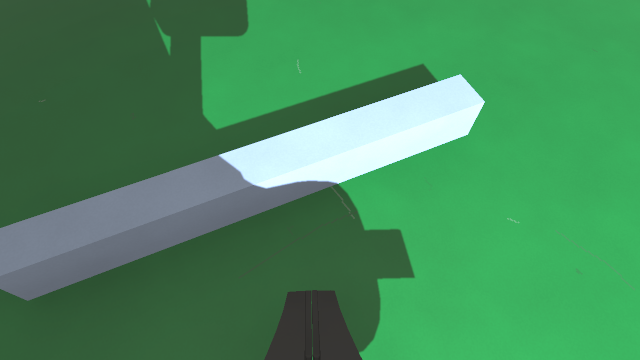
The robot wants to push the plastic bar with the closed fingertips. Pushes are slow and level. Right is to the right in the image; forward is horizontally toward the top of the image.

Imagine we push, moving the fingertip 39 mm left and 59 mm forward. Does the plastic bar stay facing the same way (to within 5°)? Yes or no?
No

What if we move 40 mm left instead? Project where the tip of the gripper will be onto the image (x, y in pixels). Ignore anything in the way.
(201, 295)

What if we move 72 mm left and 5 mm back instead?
(107, 309)

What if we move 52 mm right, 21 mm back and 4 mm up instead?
(469, 357)

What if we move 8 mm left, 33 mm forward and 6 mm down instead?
(294, 221)

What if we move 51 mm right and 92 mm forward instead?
(418, 107)

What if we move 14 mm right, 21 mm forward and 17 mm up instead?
(351, 222)
